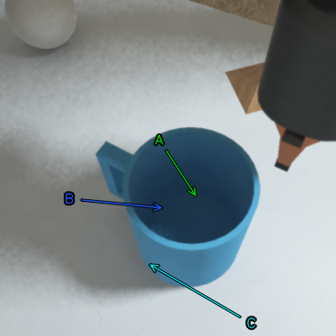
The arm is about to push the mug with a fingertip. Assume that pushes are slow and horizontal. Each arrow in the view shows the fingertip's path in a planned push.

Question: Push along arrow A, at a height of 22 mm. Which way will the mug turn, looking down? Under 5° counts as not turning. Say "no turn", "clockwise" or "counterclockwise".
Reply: clockwise
